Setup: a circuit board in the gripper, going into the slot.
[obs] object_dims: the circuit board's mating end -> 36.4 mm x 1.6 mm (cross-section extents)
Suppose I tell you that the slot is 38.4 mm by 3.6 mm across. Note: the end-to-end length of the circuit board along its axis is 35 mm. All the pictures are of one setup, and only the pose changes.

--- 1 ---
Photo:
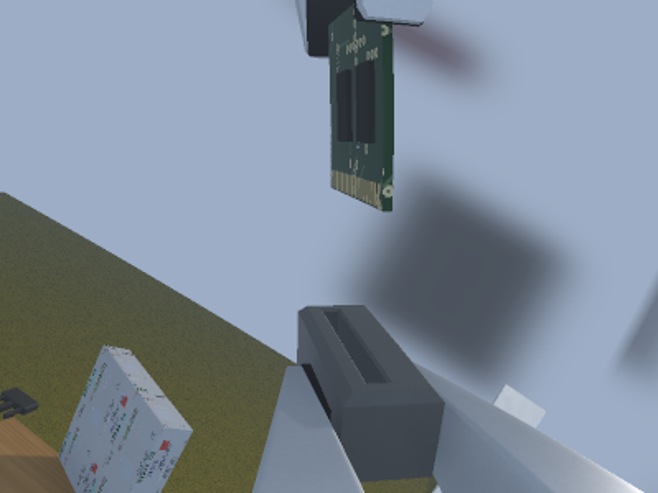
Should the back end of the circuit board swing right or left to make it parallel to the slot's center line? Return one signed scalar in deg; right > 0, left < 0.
0

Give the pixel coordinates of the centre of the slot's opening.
[350, 339]

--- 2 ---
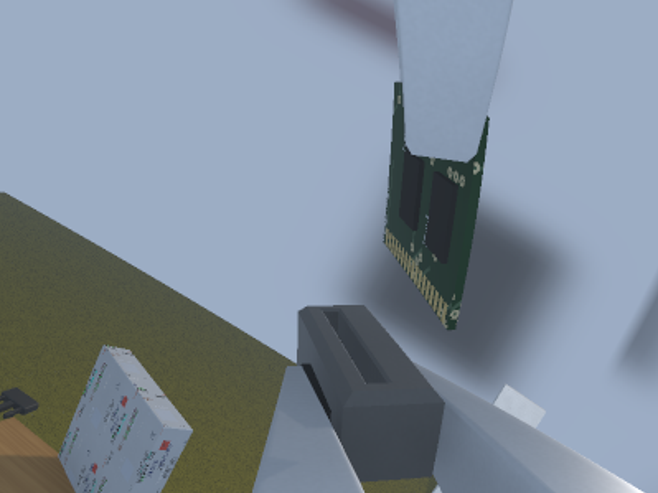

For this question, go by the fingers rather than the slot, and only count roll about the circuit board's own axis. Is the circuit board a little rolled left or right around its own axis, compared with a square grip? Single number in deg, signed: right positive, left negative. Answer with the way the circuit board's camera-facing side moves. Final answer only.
19

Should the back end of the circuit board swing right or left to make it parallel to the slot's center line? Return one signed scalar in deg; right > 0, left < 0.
-3

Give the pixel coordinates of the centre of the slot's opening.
[350, 339]

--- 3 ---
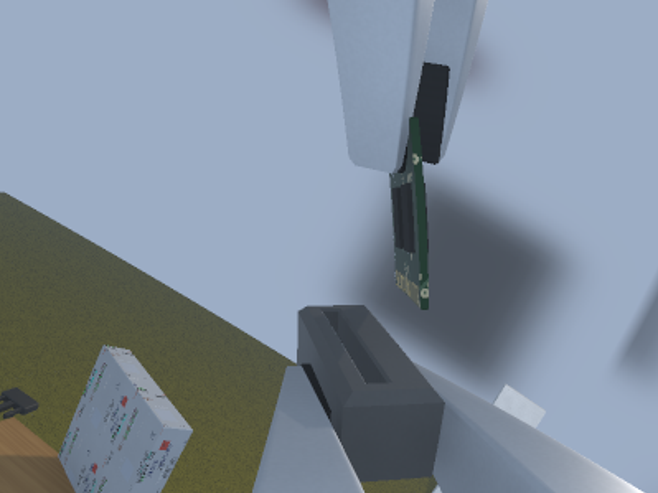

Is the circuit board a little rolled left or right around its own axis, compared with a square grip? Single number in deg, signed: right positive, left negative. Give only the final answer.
32

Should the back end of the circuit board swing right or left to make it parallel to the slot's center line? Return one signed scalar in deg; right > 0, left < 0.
6

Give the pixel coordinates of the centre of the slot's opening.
[350, 339]

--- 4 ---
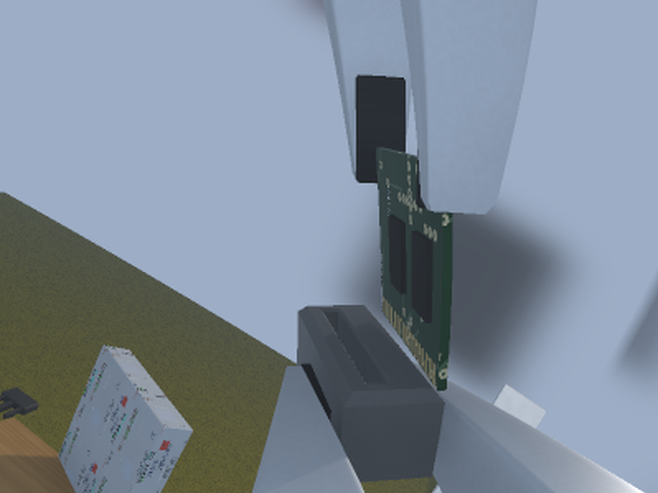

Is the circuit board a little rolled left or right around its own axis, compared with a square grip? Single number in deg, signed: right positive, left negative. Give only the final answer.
0

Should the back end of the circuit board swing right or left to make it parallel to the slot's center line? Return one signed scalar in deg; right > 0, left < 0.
4

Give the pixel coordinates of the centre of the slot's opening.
[350, 339]

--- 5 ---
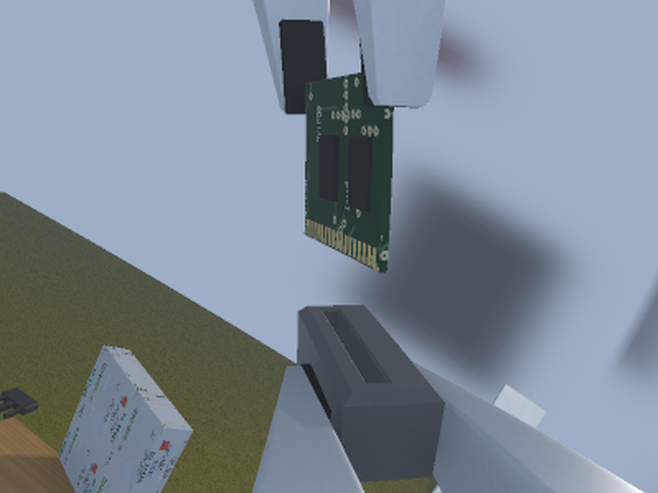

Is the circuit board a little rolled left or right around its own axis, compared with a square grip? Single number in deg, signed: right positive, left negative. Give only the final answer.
0

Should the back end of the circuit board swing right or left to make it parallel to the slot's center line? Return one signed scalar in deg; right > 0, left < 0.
-1

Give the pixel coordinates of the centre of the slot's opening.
[350, 339]

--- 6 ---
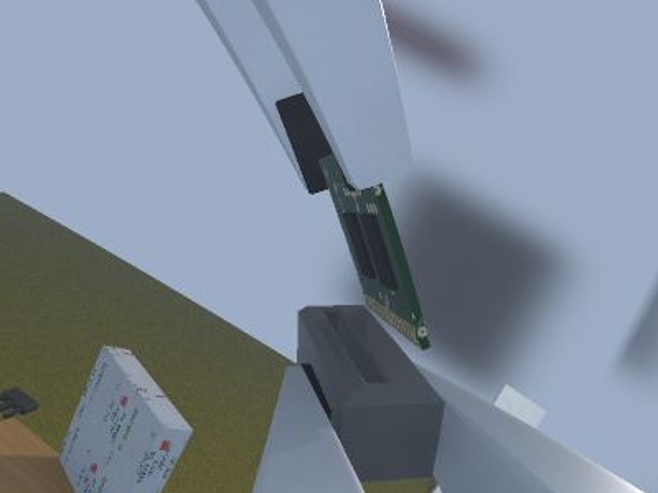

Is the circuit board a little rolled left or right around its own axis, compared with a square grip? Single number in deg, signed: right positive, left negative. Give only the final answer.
0

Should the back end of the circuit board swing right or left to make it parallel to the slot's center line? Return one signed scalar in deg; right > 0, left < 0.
20

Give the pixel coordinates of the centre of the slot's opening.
[350, 339]

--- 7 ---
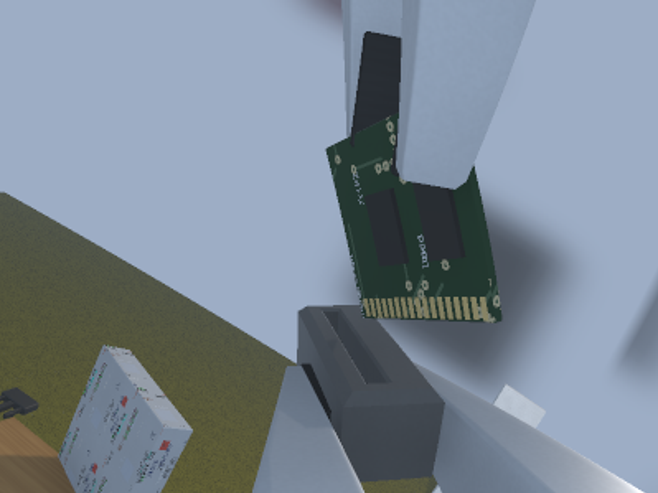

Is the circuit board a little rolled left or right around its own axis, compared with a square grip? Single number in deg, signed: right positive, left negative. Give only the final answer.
23

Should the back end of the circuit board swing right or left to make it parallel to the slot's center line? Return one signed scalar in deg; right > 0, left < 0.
15

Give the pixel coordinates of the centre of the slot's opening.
[350, 339]
